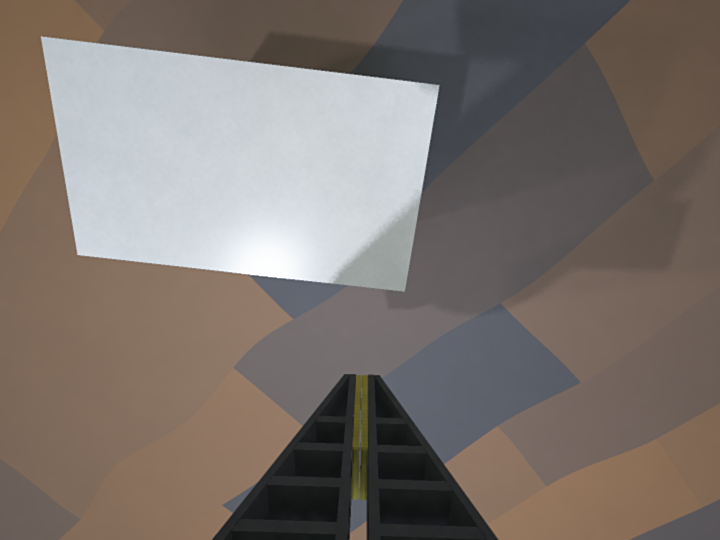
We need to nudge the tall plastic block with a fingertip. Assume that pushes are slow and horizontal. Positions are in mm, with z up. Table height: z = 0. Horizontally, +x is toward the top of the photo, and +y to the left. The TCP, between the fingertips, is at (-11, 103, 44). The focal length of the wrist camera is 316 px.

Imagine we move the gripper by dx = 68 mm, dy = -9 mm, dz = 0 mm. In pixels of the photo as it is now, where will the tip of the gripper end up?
(406, 127)

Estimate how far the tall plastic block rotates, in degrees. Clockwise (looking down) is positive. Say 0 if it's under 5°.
-49

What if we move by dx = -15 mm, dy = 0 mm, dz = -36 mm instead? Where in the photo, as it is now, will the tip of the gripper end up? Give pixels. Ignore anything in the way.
(362, 365)

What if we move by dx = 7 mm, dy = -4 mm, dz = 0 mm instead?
(374, 375)
